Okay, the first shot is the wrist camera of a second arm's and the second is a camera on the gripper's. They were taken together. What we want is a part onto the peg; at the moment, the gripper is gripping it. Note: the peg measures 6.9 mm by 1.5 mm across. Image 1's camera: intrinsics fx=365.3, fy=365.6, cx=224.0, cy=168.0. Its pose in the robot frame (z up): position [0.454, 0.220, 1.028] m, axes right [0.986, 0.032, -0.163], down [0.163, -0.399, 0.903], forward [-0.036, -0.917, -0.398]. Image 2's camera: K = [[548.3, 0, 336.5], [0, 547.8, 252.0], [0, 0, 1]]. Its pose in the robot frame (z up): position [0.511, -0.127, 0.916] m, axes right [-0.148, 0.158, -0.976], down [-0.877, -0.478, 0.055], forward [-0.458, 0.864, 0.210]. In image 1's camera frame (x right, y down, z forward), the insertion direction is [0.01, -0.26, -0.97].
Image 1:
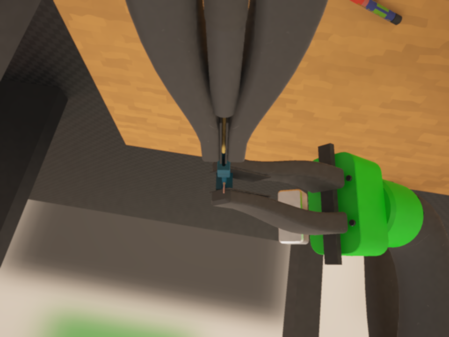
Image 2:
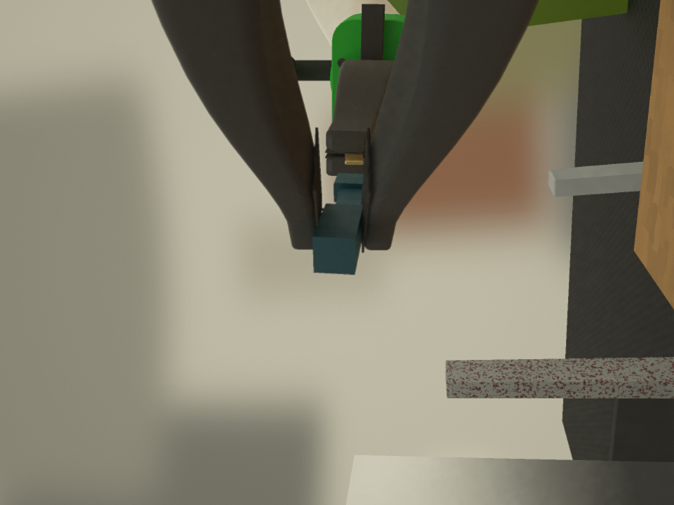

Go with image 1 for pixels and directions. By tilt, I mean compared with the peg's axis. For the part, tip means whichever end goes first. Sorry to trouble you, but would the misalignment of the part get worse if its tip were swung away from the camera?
Yes
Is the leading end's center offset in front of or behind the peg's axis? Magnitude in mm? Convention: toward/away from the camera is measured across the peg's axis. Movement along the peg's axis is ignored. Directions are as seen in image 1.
0.0 mm
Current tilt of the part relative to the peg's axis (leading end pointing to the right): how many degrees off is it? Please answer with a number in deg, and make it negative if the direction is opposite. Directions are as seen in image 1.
-1
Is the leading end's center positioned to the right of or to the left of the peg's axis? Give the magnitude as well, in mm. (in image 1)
0.2 mm right
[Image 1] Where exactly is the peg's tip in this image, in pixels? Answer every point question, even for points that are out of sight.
(223, 146)
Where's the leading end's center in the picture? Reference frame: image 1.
(223, 159)
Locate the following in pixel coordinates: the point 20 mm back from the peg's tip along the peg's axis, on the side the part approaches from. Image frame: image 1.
(223, 158)
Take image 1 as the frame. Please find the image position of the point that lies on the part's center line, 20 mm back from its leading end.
(224, 173)
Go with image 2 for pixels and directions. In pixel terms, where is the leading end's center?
(355, 182)
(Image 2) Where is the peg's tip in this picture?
(354, 162)
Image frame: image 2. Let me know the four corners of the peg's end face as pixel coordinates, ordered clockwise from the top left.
(345, 160), (363, 161), (363, 164), (345, 164)
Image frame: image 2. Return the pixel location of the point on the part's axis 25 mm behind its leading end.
(347, 210)
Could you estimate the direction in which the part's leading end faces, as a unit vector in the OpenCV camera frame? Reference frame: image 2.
[0.13, -0.45, 0.89]
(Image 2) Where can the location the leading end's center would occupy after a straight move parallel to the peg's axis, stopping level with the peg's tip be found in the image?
(354, 162)
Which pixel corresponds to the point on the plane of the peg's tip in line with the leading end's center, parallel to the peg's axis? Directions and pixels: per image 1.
(224, 146)
